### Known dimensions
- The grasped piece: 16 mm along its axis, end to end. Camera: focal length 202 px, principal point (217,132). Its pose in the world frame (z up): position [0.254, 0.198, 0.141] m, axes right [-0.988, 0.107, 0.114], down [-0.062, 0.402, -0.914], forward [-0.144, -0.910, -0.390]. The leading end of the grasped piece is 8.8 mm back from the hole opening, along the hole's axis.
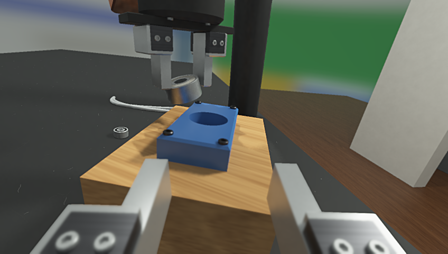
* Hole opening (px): (208,118)
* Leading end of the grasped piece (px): (185,96)
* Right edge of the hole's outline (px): (227,119)
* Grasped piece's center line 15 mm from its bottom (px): (180,81)
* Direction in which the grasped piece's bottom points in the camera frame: [0.19, 0.82, 0.54]
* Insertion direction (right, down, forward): [-0.11, 0.91, 0.39]
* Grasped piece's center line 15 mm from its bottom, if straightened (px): (186,80)
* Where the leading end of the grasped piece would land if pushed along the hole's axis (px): (184,105)
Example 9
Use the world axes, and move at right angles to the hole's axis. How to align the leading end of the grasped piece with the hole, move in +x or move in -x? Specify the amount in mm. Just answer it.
-x, 21.1 mm
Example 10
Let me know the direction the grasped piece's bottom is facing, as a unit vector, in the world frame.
[-0.32, -0.14, -0.94]
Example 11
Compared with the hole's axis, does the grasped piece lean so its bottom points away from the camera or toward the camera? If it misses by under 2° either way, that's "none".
Away
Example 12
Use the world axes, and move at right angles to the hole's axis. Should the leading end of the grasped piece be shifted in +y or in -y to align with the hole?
+y
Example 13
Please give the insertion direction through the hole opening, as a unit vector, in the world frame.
[0.00, 0.00, -1.00]
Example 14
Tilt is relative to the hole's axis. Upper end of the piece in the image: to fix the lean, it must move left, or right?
right
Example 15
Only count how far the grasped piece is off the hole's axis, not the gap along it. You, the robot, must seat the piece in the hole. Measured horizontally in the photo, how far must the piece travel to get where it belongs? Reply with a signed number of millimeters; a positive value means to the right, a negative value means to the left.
+22.1 mm
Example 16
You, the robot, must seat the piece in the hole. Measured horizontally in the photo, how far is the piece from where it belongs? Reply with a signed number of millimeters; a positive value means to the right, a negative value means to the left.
-22.1 mm
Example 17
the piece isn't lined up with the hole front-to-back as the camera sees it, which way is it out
back, away from the camera
